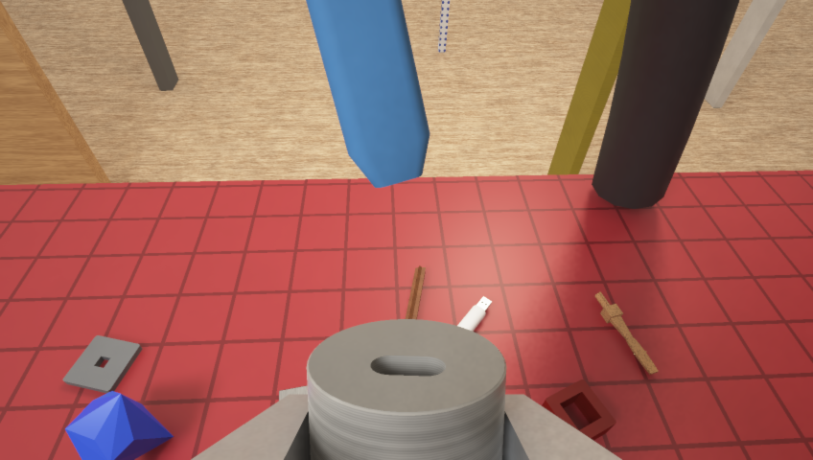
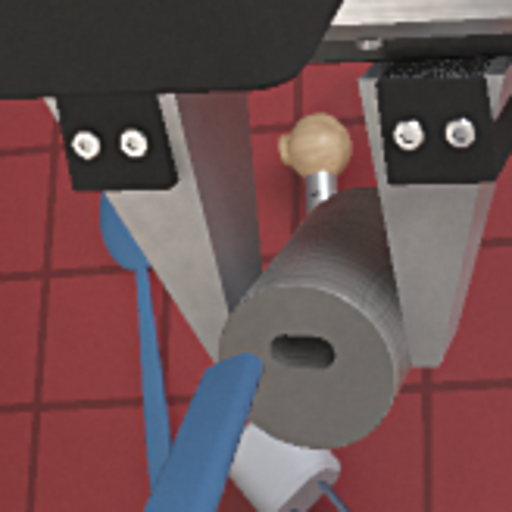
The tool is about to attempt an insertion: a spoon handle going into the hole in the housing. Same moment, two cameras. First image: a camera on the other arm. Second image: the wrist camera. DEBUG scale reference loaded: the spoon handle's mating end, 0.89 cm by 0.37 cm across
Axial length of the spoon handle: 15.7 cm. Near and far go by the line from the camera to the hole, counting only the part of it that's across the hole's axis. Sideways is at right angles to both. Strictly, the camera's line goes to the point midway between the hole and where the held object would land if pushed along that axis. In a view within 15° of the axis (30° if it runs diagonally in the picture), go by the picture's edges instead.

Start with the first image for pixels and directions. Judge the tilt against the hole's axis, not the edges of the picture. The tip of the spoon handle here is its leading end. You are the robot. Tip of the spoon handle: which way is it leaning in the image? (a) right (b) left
a
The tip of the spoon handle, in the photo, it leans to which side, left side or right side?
right
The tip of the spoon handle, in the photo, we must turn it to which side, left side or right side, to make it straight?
left
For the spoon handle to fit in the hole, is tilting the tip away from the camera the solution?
No
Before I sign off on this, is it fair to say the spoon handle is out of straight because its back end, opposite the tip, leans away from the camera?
No
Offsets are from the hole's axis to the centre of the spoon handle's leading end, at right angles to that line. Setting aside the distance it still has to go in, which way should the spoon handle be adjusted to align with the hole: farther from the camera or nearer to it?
Farther
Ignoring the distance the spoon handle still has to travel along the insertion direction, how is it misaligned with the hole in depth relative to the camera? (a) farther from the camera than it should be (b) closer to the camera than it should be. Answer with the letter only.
b
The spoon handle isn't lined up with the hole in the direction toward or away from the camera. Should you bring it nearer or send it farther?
Farther
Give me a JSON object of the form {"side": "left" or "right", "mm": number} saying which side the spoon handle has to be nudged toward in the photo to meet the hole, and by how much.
{"side": "right", "mm": 1.2}
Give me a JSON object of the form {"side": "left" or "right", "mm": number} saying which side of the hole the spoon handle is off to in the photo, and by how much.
{"side": "left", "mm": 1.2}
